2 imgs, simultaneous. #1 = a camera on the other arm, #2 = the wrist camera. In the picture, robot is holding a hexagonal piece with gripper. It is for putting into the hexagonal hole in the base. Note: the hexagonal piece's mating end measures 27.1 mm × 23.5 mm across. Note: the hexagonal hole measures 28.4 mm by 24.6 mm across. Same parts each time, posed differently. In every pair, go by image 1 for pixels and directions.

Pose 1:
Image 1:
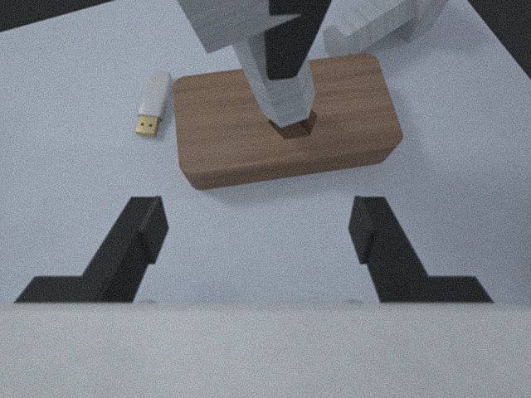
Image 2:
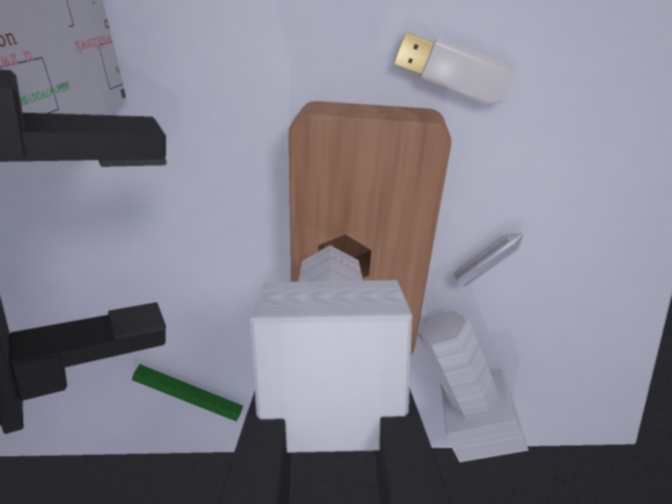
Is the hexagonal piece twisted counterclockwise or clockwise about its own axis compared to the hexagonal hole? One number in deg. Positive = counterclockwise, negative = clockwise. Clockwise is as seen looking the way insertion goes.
4

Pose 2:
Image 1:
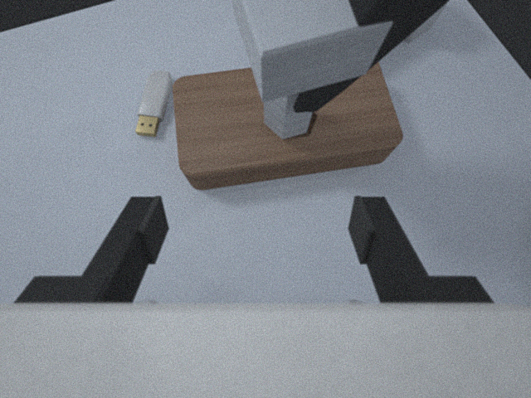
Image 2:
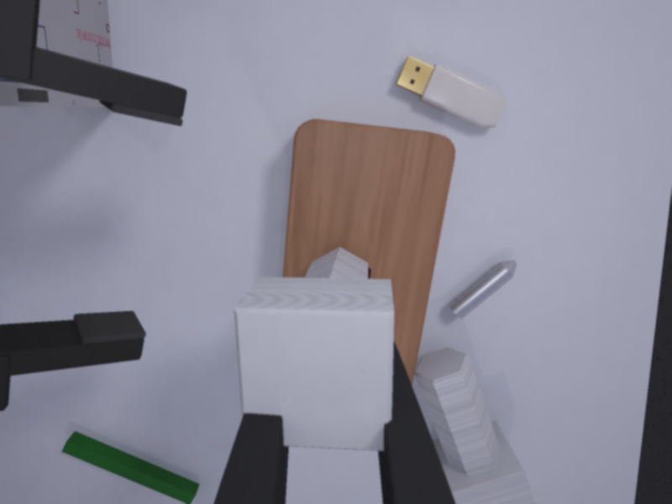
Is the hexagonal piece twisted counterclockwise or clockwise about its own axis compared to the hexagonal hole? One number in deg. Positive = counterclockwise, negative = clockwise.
7

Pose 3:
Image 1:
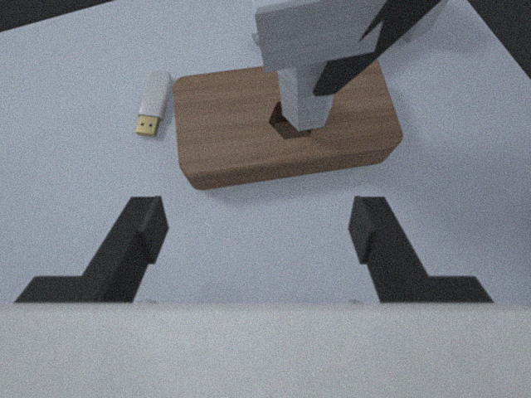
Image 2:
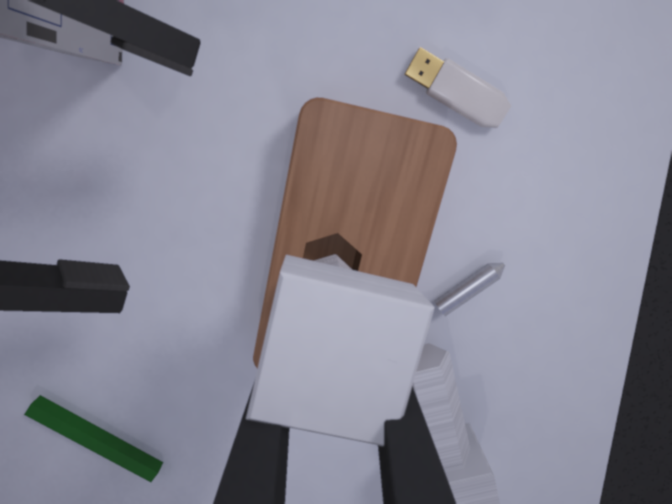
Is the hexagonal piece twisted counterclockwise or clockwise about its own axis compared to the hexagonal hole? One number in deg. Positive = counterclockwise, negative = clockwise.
-2

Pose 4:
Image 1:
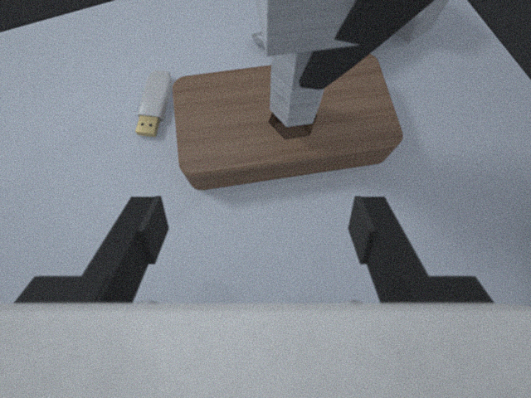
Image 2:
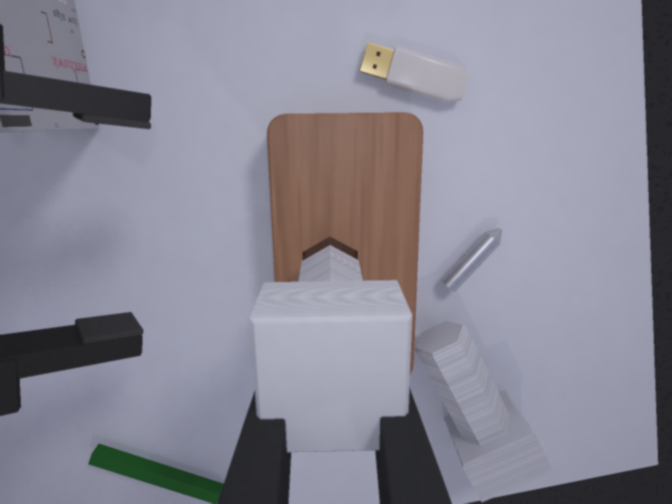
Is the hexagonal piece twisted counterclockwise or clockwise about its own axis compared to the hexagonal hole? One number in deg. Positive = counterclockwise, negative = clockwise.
0

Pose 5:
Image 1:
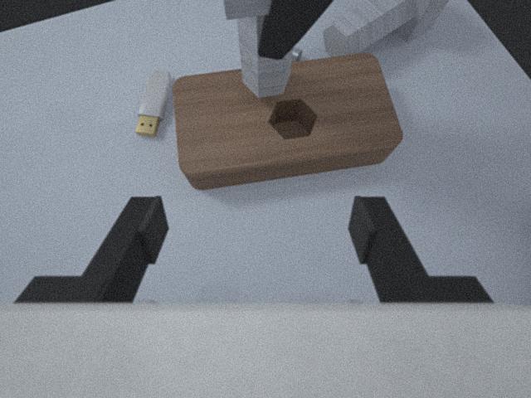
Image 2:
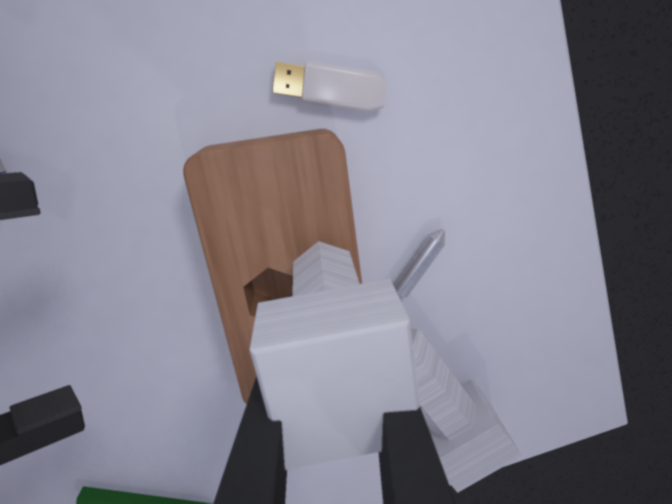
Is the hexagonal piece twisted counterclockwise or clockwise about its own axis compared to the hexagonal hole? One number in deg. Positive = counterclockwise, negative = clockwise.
1
